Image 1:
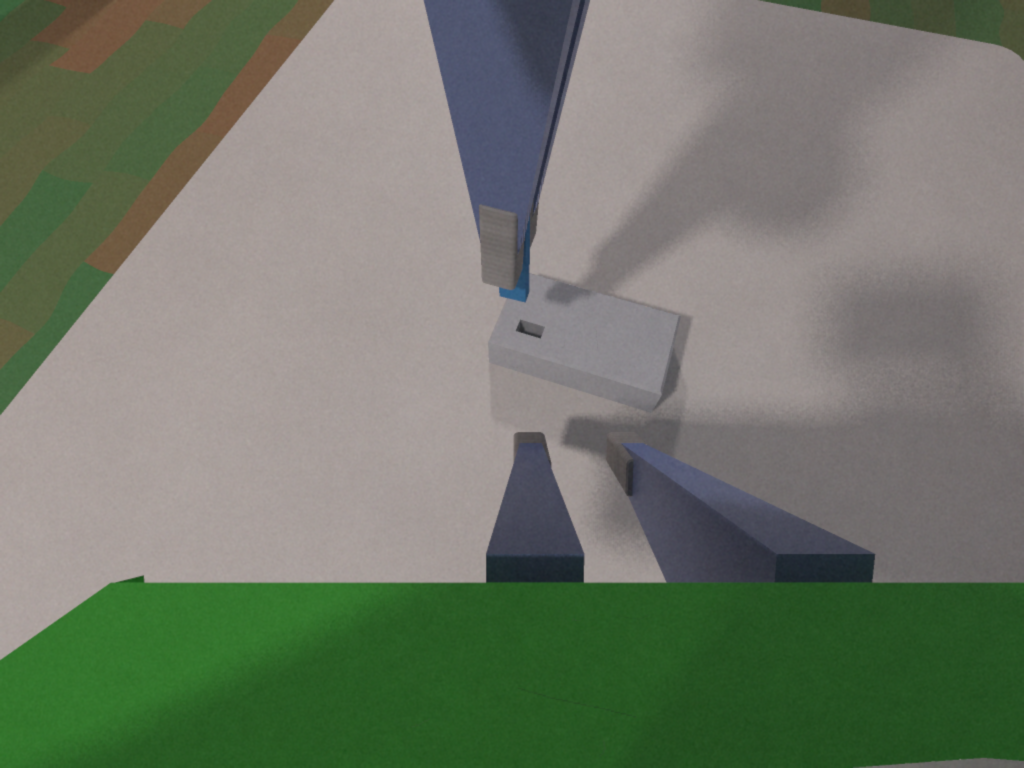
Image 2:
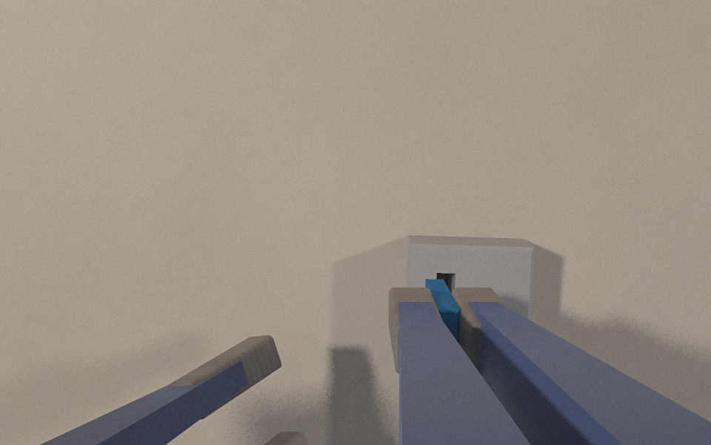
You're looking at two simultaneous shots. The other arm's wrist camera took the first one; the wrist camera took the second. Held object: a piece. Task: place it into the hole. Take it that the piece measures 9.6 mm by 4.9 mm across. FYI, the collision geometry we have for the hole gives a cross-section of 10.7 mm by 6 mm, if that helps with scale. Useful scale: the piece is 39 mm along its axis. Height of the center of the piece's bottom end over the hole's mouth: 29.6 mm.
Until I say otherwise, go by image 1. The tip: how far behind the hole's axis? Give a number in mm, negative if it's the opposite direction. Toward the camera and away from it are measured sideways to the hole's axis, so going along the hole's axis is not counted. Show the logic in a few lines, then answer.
Image 1: tip at (514, 295), hole at (530, 328)
Image 2: tip at (434, 295), hole at (445, 289)
Let g be the gap along the axis, d the offset away from image 1's camera, and s the offset to the right in image 1
s ≈ -6.7 mm
In image 1 it looks 11.4 mm out along the axis: 0.54 g + 0.84 d + 0.02 s = 11.4
In image 2 it looks -3.5 mm across the axis (right is positive): 0.97 d - 0.23 s = -3.5
Solving: g = 29.4 mm, d = -5.2 mm
Answer: -5.2

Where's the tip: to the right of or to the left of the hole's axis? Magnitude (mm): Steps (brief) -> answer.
Tip at (514, 295), hole at (530, 328)
Gap along the axis ≈ 29.6 mm
Pushed straight in, it lands at (513, 338)
Its miss has a component of 16.5 px to the left
Scale that way ≈ 2.47 px/mm
Offset = 16.5 / 2.47 = 6.7 mm
Answer: 6.7 mm left

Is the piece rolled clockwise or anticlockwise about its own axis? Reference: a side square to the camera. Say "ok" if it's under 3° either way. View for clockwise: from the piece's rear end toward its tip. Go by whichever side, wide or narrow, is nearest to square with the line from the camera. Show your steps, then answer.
Across its tip, its midline runs from (503, 292) to (525, 297)
Square to the camera, that would run from (502, 295) to (526, 294)
So it's rolled about 19° clockwise
Answer: Clockwise
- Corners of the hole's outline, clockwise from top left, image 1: (520, 319), (545, 326), (540, 338), (515, 331)
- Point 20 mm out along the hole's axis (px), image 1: (532, 300)
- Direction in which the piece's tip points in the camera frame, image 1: [0.02, 0.45, 0.89]
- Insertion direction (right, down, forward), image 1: [-0.01, 0.45, 0.89]
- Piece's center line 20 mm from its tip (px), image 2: (441, 312)
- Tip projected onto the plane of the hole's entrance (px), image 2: (424, 273)

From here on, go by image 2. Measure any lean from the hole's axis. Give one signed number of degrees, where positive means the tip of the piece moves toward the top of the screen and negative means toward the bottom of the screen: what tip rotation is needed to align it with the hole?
2

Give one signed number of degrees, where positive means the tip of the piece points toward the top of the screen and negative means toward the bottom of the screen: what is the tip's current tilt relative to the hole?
-2
